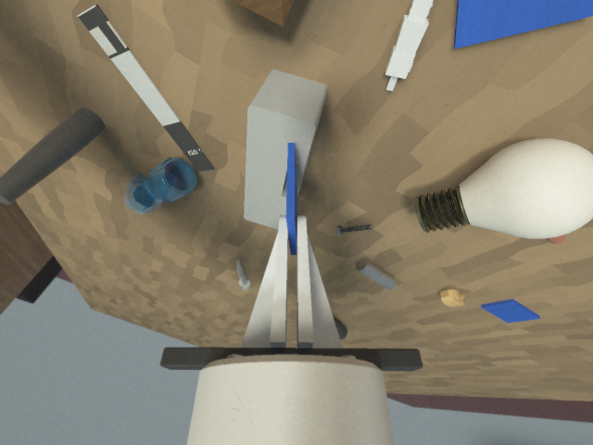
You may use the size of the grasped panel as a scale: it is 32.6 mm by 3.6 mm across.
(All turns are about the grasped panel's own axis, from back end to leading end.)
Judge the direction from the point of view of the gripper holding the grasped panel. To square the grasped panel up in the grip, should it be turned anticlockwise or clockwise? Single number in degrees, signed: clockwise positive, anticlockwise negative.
3
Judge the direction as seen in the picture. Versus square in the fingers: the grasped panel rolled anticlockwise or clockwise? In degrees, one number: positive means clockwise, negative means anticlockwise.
-3
